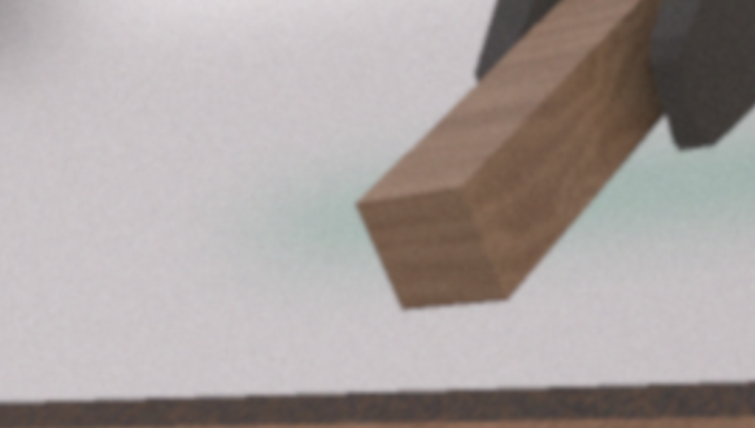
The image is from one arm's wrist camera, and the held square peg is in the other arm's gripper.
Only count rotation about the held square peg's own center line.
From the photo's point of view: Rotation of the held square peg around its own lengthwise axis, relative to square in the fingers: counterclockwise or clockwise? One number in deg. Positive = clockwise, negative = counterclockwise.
-5
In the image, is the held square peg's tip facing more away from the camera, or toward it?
toward
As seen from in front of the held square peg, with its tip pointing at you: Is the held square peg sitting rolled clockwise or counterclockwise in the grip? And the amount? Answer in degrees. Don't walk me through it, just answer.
counterclockwise, 5°
